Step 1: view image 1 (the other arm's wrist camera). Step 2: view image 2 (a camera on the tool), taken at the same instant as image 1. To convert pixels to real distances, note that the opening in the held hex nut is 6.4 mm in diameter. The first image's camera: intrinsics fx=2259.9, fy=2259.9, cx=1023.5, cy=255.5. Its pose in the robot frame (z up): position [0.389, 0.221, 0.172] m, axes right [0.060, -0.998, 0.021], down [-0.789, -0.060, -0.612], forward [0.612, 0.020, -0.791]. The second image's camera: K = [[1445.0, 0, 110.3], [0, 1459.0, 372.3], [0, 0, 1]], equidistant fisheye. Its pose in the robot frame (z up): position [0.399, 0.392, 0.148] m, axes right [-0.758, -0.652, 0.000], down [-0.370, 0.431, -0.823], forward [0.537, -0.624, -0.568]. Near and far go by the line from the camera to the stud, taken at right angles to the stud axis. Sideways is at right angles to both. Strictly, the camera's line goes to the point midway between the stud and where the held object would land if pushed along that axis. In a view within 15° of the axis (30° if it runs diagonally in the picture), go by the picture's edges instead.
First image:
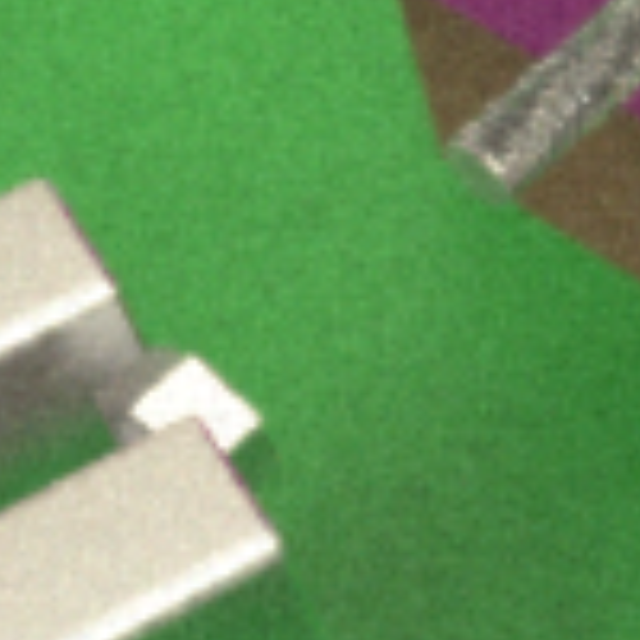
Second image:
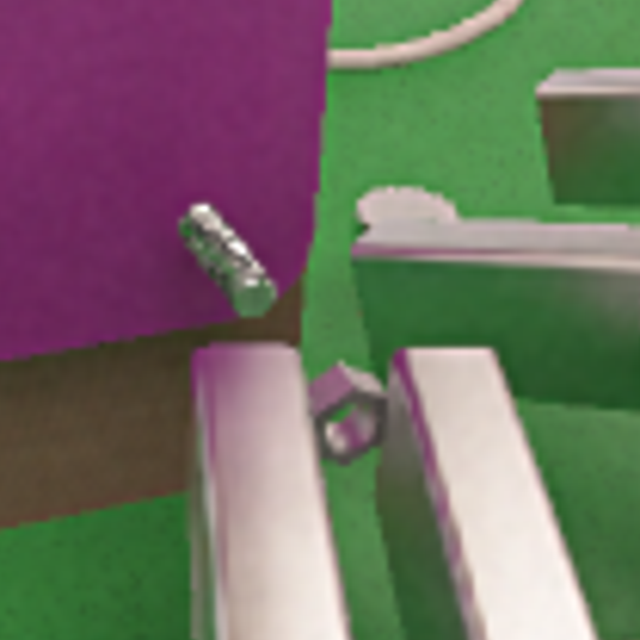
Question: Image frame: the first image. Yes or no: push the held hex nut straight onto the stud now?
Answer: Yes. It's lined up and straight, so slide it straight on.
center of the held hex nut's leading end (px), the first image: [219, 404]
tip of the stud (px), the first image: [476, 175]
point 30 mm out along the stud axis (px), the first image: [136, 478]
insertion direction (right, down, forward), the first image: [0.57, -0.64, 0.51]
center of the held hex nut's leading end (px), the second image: [332, 402]
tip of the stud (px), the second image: [255, 299]
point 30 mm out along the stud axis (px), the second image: [358, 436]
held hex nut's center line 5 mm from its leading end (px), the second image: [351, 427]
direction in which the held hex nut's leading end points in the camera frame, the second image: [-0.30, -0.54, 0.78]
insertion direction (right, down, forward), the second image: [-0.30, -0.54, 0.78]
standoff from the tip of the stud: 2.32 cm
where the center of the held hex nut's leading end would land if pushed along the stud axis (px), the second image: [255, 299]
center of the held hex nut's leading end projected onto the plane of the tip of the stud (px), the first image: [476, 175]
